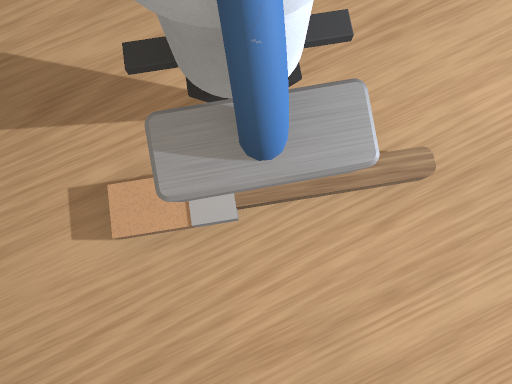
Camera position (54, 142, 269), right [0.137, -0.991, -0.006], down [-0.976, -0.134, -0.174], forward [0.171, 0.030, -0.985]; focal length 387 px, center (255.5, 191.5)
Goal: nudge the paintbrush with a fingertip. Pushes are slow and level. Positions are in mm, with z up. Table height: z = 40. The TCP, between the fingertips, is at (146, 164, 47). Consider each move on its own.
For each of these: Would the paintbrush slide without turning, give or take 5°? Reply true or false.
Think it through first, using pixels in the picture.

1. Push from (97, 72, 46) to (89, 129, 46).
Center of mass: (252, 190)
Path: (387, 202) to (289, 202)
Looking along the push, its line passes 7 mm left of the center of mass.
The fingertip meets that side 81° from head-on, so it slides along it, and the force ends up near the center of mass.
Answer: true

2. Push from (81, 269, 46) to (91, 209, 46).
Center of mass: (252, 190)
Path: (51, 183) to (154, 182)
Looking along the push, its line passes 6 mm left of the center of mass.
The fingertip meets that side 32° from head-on, so it slides along it, and the force ends up near the center of mass.
Answer: true

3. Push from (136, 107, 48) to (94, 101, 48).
Center of mass: (252, 190)
Path: (335, 130) to (338, 201)
Looking along the push, its line passes 49 mm left of the center of mass.
Pushing on the left turns it clockwise.
Answer: false

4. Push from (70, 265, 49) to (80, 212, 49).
Center of mass: (252, 190)
Path: (51, 202) to (143, 198)
Looking along the push, its line passes 2 mm right of the center of mass.
That leaves almost no lever to turn it.
Answer: true
